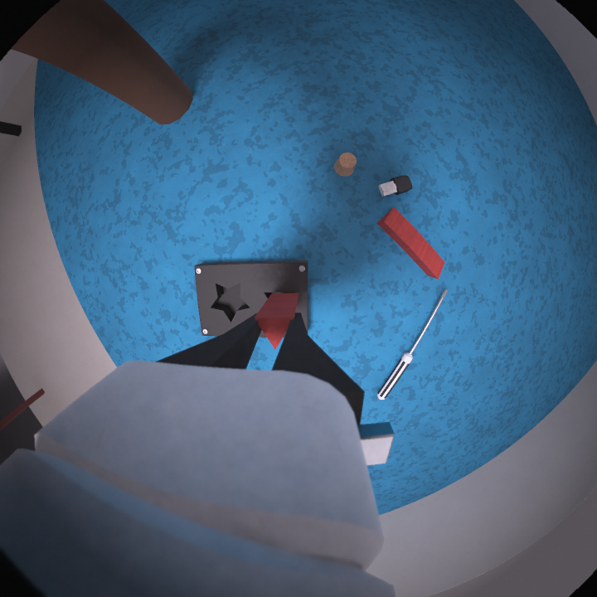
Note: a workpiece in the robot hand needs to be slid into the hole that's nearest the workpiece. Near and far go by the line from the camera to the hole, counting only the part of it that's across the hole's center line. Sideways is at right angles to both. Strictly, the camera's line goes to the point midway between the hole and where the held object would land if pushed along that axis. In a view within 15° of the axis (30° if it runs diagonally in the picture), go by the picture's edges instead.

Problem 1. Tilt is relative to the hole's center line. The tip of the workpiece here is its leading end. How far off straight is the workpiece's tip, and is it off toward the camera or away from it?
2°, away from the camera
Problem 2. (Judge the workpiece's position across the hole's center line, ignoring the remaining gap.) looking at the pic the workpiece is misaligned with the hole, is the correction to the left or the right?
to the left
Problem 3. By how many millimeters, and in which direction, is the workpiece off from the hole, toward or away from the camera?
3 mm toward the camera
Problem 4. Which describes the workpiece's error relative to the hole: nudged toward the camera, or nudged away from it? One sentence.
It's nudged toward the camera.
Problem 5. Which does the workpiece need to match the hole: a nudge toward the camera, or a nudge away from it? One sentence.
It needs a nudge away from the camera.
